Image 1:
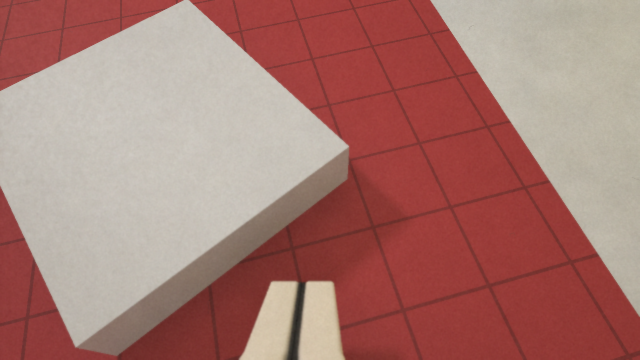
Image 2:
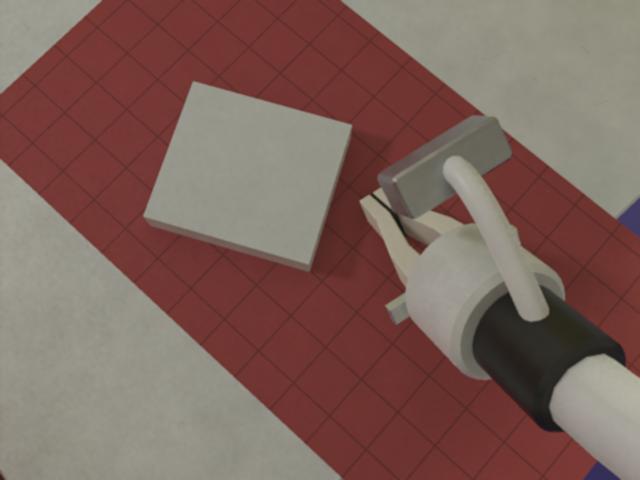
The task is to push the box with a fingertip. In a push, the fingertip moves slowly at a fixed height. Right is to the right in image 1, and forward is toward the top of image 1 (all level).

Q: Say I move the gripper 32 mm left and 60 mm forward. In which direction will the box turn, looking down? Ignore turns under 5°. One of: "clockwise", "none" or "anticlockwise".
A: anticlockwise
